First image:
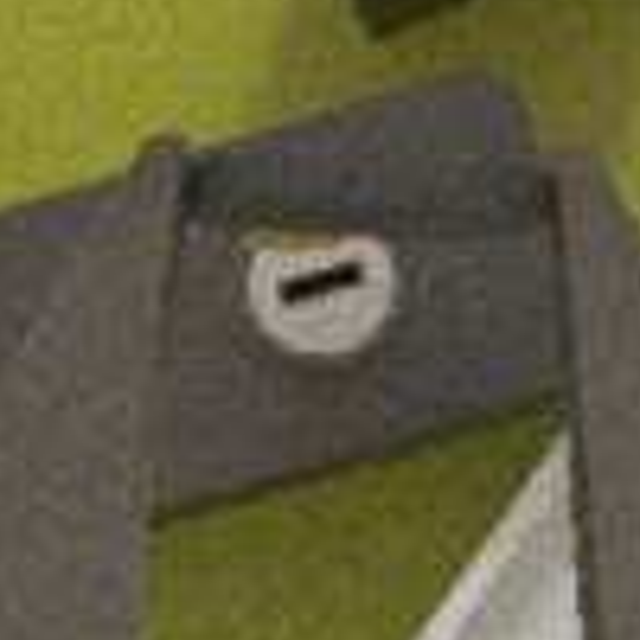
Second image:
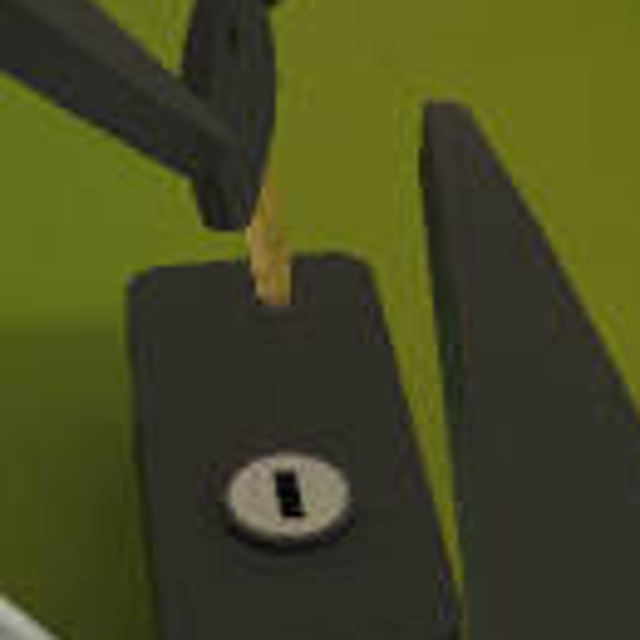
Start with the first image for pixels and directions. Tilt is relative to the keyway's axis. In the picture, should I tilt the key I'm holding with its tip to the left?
No

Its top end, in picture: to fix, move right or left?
left

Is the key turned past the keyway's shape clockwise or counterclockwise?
clockwise

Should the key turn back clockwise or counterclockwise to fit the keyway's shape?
counterclockwise

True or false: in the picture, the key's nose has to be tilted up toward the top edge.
False
